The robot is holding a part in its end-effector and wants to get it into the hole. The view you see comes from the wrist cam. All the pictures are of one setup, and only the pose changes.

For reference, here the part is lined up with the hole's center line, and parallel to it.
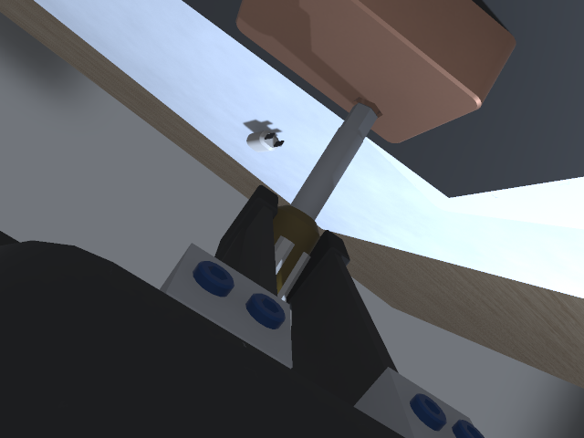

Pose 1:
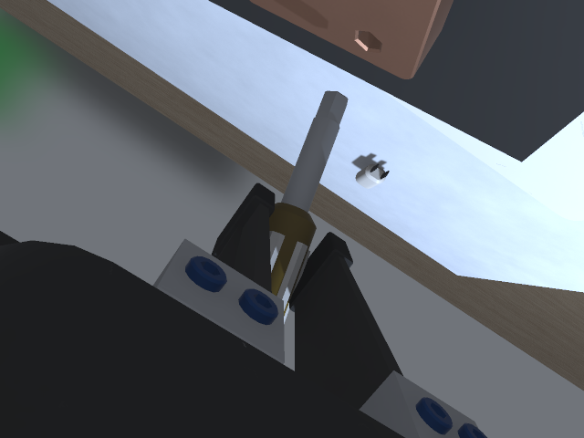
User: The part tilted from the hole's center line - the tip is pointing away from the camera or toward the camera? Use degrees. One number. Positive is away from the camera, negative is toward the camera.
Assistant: 5
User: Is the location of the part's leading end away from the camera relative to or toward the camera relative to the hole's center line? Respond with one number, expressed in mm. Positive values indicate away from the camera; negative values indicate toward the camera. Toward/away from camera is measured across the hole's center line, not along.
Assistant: 4
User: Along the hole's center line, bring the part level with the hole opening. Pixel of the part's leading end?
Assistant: (367, 48)
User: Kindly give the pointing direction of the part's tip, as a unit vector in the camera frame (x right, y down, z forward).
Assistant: [0.35, -0.92, 0.20]

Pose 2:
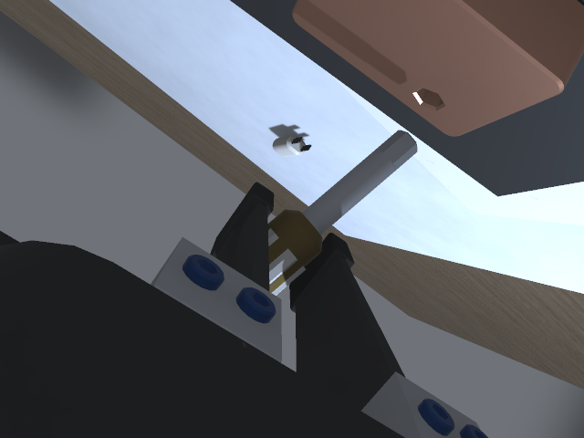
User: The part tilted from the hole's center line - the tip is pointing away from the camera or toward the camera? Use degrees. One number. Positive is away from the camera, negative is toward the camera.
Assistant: -5
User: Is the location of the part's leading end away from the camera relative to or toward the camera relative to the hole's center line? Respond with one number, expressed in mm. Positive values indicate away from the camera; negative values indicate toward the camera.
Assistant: 2
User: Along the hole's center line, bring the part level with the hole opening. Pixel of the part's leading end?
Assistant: (430, 103)
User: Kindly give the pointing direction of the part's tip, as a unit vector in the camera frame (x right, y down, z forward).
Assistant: [0.76, -0.65, 0.04]

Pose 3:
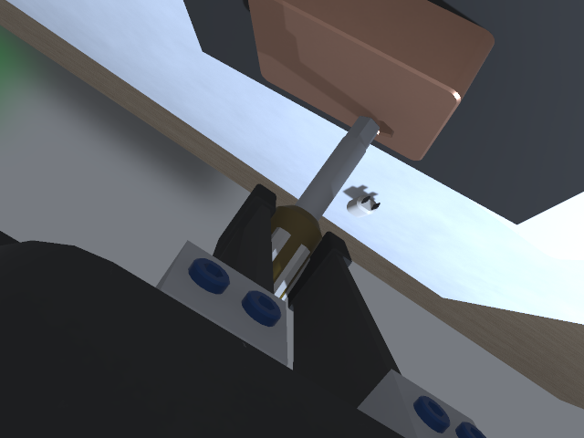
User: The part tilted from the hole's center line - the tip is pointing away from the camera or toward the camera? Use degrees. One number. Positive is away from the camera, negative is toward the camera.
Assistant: 8
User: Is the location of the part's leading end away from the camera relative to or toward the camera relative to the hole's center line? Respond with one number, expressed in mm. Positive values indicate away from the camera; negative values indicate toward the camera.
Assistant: -2
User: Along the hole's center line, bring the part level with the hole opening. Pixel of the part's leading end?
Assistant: (371, 119)
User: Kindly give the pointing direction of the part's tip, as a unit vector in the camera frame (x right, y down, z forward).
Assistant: [0.55, -0.78, 0.30]

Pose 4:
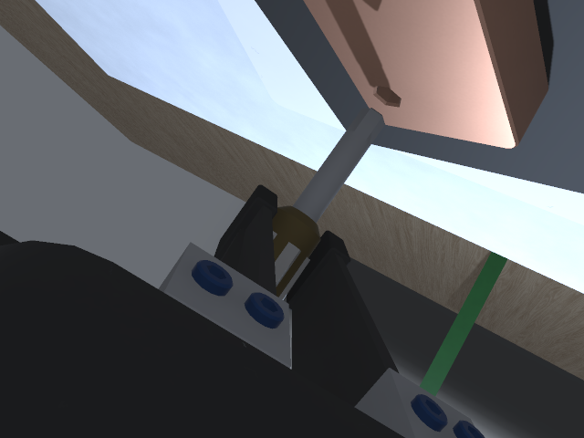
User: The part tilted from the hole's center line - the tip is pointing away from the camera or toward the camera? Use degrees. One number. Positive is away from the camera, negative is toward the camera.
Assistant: -1
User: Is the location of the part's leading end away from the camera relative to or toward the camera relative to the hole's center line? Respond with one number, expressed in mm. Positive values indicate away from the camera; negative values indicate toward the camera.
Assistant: 1
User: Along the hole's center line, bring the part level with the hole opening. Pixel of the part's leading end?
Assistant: (385, 98)
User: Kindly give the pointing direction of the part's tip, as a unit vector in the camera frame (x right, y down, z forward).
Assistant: [0.57, -0.81, 0.15]

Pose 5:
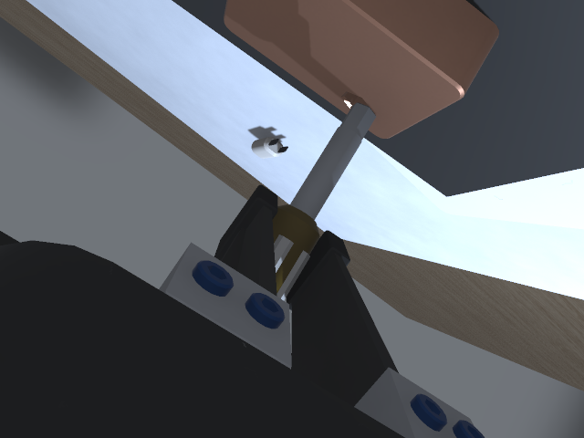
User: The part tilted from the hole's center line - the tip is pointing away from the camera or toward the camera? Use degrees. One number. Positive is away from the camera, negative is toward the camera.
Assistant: 0
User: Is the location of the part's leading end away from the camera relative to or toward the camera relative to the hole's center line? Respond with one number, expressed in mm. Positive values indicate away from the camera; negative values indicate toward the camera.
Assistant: 1
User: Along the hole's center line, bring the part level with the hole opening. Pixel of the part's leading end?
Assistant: (365, 109)
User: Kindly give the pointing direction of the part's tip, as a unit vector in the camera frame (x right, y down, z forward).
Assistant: [0.52, -0.84, 0.18]

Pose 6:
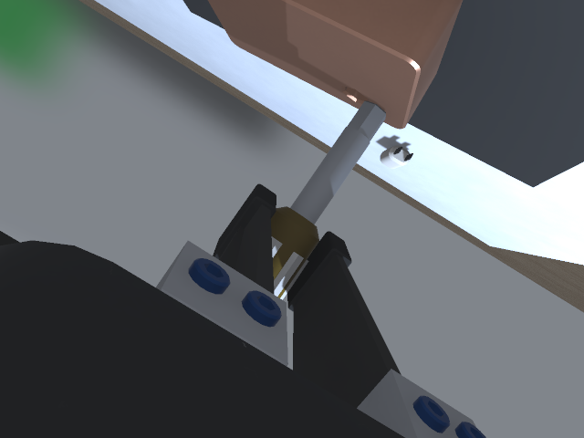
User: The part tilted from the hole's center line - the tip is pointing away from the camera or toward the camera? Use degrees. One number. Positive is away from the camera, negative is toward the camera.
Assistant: 1
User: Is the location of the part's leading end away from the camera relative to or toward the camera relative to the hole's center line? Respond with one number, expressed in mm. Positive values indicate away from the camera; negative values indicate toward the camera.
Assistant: -1
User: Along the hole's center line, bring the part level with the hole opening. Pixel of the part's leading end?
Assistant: (376, 107)
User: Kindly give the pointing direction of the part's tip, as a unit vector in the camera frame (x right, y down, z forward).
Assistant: [0.57, -0.82, 0.03]
